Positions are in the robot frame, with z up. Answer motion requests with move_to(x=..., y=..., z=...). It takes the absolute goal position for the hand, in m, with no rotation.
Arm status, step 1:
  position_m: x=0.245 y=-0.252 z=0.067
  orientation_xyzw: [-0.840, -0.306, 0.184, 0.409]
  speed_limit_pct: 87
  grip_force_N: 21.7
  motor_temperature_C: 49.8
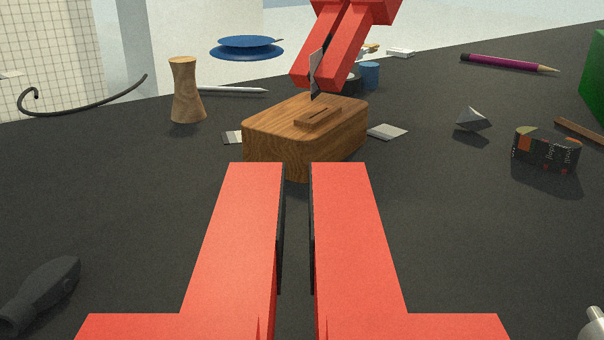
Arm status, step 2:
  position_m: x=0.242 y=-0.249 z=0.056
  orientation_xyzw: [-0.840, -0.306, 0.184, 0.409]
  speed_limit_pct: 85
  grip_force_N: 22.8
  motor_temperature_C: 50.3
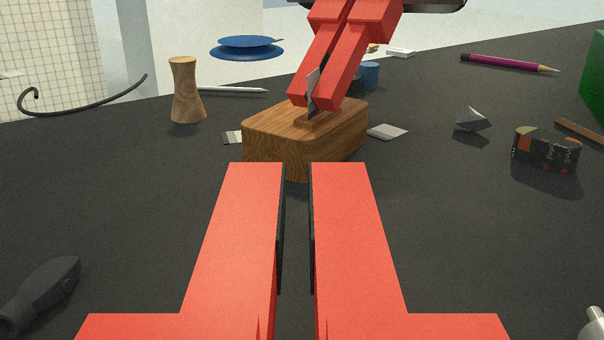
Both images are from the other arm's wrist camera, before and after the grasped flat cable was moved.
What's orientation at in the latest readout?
[-0.840, -0.306, 0.184, 0.409]

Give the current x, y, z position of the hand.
x=0.242 y=-0.249 z=0.056
